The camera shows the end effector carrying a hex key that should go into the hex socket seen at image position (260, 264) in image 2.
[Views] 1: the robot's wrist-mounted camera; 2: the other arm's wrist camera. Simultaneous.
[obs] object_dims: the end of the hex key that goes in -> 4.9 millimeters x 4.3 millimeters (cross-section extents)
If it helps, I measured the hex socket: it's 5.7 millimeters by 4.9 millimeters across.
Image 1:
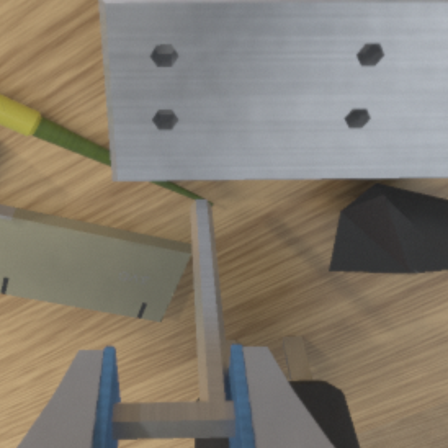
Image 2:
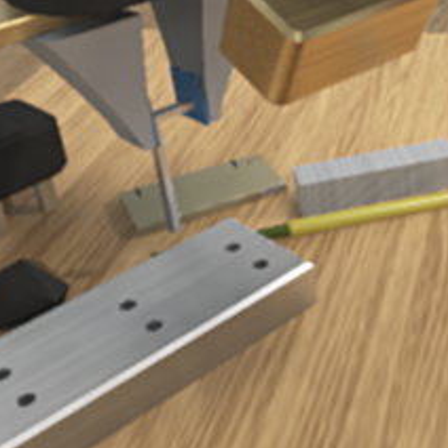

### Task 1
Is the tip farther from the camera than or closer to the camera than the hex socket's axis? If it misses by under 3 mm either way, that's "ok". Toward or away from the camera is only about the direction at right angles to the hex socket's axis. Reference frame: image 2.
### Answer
farther

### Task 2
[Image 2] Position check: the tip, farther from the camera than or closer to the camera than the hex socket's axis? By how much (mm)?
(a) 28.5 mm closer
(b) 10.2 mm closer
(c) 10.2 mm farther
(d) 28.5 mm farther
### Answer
d
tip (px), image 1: (200, 205)
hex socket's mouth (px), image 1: (164, 56)
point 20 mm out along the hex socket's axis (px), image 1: (162, 112)
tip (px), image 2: (175, 230)
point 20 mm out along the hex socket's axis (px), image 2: (252, 213)
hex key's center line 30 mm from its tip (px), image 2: (159, 155)
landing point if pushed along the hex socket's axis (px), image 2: (175, 233)
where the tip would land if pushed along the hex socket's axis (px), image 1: (200, 201)

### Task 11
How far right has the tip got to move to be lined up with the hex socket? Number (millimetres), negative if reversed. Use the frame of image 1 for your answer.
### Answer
-6.4

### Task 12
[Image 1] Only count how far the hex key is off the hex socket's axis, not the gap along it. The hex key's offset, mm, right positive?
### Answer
6.4 mm
